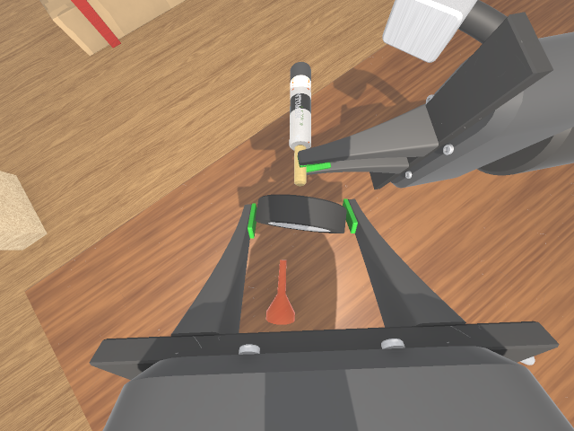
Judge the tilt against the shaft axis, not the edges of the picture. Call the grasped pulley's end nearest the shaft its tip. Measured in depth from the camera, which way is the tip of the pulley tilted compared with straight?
Toward the camera
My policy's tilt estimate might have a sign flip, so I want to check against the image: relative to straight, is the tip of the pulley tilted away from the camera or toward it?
The tip is tilted toward the camera.
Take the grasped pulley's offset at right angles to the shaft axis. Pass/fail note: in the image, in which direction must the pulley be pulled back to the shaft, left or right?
Left
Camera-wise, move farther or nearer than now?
Farther
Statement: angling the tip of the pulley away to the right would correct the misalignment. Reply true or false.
false
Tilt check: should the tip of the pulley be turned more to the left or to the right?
left
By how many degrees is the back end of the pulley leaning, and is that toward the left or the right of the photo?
7°, toward the left.
